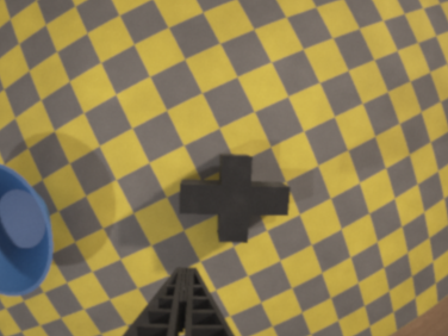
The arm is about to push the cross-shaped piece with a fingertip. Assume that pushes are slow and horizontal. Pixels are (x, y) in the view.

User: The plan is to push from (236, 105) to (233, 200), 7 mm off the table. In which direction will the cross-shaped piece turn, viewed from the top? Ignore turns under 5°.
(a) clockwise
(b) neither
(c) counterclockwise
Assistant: b
